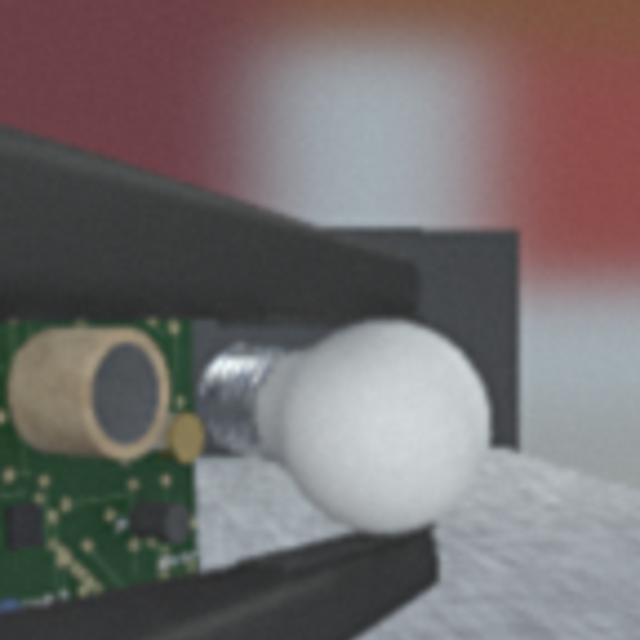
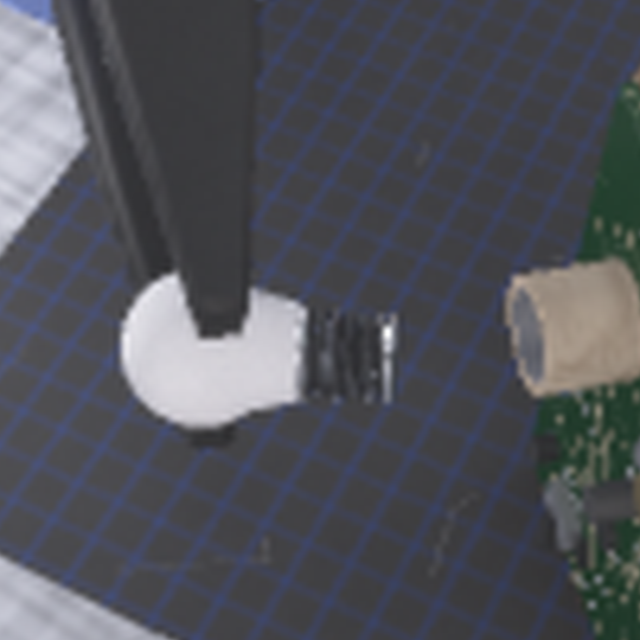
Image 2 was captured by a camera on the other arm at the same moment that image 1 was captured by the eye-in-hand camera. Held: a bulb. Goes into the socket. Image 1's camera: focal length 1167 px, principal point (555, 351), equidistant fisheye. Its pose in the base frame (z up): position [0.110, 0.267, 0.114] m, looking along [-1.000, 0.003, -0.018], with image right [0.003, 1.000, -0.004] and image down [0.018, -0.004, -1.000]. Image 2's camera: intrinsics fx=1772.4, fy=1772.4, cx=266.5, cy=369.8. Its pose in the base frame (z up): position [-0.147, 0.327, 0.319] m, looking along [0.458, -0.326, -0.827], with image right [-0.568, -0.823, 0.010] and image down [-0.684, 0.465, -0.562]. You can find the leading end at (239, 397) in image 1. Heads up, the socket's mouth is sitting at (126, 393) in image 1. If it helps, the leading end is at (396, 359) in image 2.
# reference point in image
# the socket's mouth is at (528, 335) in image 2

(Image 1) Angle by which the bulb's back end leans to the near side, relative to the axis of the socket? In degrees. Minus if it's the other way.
19
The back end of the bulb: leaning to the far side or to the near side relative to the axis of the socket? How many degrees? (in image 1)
Near side, 19°
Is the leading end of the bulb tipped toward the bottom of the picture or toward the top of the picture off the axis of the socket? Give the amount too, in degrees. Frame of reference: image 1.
Up, 5°
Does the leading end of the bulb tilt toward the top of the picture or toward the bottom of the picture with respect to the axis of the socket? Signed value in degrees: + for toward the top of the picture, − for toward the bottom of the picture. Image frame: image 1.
5
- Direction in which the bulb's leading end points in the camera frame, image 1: [-0.75, -0.08, 0.65]
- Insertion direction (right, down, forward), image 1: [-0.93, 0.00, 0.38]
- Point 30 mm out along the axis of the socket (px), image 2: (331, 370)
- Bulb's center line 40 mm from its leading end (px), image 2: (128, 343)
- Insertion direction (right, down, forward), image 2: [0.98, -0.17, 0.13]
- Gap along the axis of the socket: 20 mm
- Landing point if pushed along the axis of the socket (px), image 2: (528, 335)
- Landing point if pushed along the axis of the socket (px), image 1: (126, 394)
